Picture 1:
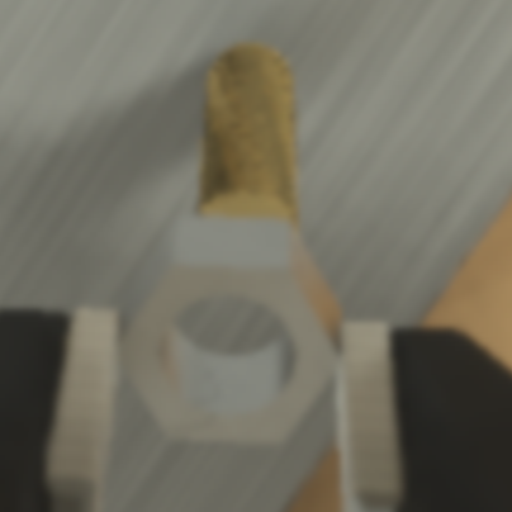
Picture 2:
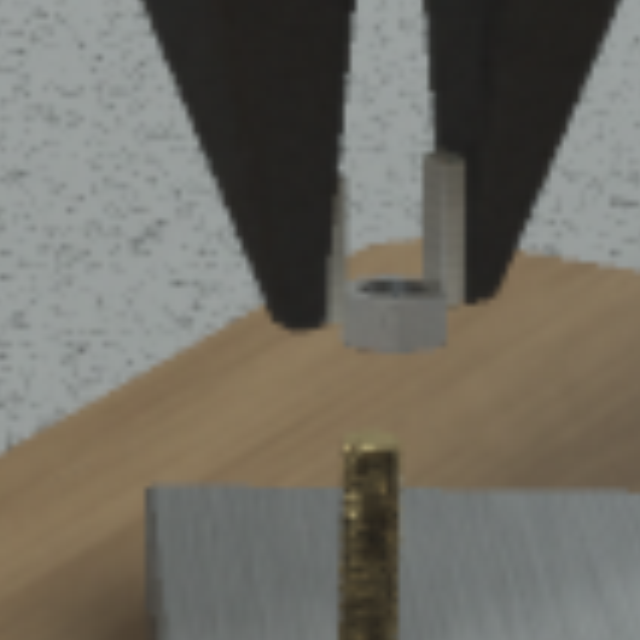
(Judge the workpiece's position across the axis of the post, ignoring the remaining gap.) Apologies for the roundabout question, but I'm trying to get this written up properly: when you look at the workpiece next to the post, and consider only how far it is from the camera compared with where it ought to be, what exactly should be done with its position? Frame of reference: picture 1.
Move it farther from the camera

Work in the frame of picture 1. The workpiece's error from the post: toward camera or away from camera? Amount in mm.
Toward camera, 1.9 mm.

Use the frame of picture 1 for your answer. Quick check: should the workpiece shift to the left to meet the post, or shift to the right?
It should shift to the right.

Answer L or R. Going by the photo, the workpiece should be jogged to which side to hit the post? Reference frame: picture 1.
R
